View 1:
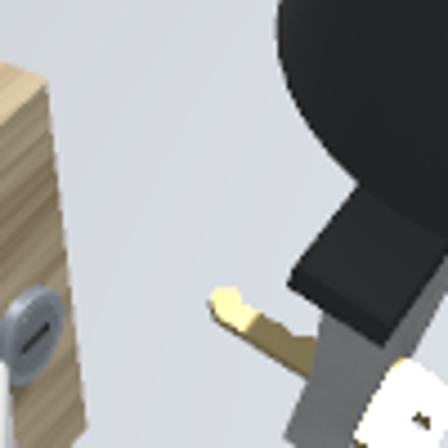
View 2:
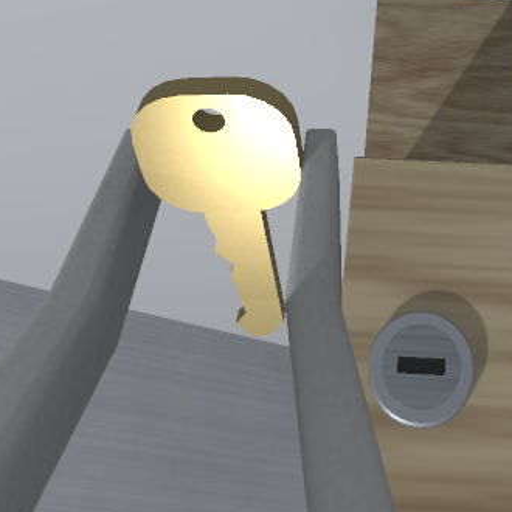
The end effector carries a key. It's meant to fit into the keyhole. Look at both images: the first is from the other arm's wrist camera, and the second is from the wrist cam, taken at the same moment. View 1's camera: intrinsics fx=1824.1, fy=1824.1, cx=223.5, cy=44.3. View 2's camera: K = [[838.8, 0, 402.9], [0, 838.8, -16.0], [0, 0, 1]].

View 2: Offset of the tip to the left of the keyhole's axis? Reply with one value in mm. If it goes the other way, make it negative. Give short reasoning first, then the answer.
Tip at (261, 328), keyhole at (421, 365)
Gap along the axis ≈ 22.2 mm
Pushed straight in, it lands at (279, 362)
Its miss has a component of 142.3 px left
Scale that way ≈ 5.77 px/mm
Offset = 142.3 / 5.77 = 24.7 mm
=> 24.7

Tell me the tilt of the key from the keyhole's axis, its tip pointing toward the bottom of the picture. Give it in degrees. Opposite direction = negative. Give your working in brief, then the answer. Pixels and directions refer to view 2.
Tip at (261, 328)
30 mm back along its center line: (229, 190)
If it were straight, that would be at (228, 264)
The difference has a component of 79.4 px toward the top of the picture
At about 7.68 px/mm, that's 79.4 / 7.68 = 10.3 mm
Its rear end leans asin(10.3 / 30) = 20° that way, so its tip points toward the bottom of the picture
=> 20

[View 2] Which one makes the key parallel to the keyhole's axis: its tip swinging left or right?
Left

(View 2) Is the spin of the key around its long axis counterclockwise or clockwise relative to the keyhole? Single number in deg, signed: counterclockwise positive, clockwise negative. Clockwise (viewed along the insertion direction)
3

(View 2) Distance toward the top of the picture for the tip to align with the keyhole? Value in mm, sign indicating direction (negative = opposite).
-0.5

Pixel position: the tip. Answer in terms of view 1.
(212, 295)

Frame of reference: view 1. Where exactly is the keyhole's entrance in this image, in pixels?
(34, 339)

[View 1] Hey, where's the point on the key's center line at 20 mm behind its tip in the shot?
(304, 354)

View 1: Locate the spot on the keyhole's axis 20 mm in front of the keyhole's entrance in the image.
(126, 380)

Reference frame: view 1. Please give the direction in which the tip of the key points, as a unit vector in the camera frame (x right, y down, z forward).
[-0.84, -0.51, 0.17]

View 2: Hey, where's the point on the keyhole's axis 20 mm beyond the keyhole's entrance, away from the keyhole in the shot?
(423, 336)

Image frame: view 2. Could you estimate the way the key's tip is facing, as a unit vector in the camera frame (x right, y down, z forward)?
[0.05, 0.84, 0.55]

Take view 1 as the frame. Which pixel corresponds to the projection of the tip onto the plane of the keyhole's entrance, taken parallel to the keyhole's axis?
(112, 254)

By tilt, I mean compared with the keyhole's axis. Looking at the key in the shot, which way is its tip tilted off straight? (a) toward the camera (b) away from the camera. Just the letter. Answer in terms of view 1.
a

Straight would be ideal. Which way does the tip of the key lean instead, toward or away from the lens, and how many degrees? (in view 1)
Toward the lens, 18°

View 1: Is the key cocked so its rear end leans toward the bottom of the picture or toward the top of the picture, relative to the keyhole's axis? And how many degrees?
Down, 9 deg
